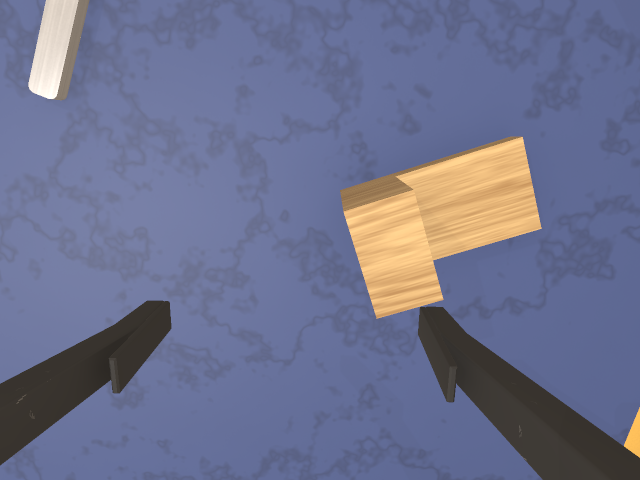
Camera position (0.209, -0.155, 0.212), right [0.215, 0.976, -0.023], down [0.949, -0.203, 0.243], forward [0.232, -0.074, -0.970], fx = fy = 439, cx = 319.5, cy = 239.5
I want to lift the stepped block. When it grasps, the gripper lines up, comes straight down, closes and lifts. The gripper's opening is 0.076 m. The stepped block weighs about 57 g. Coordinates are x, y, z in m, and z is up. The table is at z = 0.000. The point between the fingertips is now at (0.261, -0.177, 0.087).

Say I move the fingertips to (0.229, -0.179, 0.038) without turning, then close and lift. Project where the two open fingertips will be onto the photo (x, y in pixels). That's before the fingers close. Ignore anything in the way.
(186, 192) and (375, 195)

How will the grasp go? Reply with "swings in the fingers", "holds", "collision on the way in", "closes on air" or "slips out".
collision on the way in
